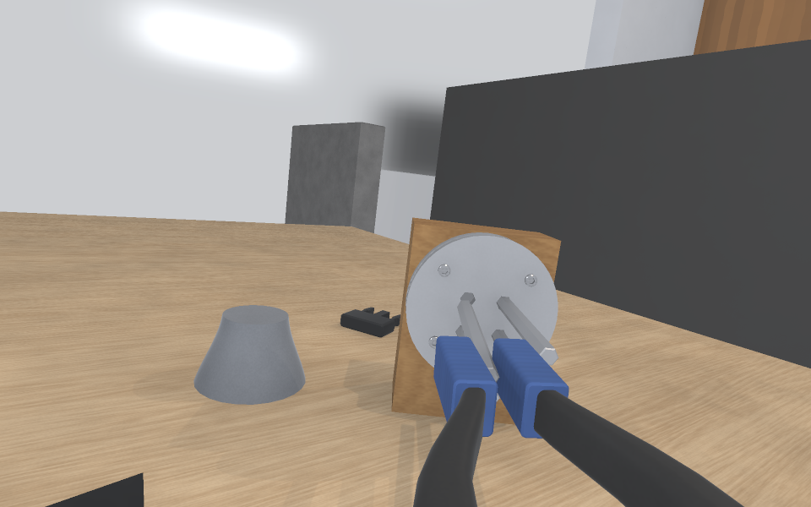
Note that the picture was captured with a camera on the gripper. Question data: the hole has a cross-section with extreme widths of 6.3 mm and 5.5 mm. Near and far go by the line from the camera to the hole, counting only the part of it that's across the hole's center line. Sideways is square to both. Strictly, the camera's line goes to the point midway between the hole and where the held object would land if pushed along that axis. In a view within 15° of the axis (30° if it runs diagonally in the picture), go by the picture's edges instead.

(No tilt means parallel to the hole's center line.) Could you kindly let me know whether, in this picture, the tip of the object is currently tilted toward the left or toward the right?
The tip is tilted toward the right.
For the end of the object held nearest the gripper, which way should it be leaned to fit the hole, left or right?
right
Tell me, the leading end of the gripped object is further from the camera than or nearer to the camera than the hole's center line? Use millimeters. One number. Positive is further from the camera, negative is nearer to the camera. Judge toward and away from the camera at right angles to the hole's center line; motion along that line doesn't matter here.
-1.4
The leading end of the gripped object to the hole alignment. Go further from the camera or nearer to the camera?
Further
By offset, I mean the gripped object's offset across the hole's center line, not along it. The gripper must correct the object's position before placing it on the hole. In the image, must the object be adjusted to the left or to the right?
To the right
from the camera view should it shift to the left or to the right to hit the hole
to the right
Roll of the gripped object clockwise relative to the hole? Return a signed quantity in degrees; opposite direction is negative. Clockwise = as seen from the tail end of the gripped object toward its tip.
-9
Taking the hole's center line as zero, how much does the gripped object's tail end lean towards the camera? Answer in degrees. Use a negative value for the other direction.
1
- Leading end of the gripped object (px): (464, 306)
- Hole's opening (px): (467, 299)
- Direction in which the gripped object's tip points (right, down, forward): [0.04, -0.16, 0.99]
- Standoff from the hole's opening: 11.0 mm
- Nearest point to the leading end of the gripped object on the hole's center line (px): (472, 306)
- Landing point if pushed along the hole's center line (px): (460, 299)
